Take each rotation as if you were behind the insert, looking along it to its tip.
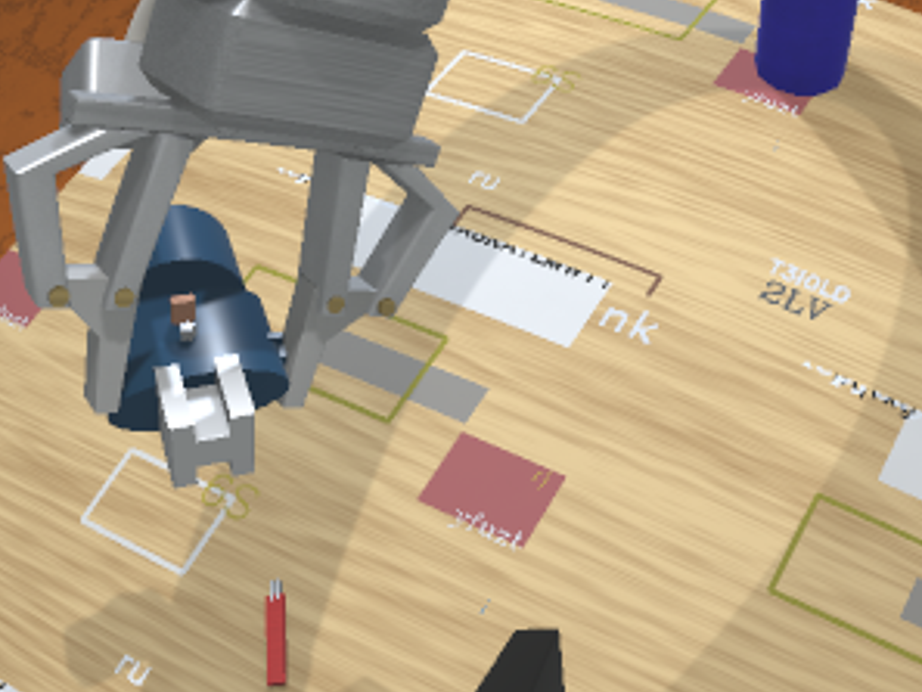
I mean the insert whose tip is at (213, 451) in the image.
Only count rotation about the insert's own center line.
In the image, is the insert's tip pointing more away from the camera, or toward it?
Toward
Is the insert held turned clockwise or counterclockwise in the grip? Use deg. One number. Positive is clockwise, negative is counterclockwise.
+18.7
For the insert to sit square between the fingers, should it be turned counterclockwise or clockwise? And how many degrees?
Counterclockwise, 18.7°
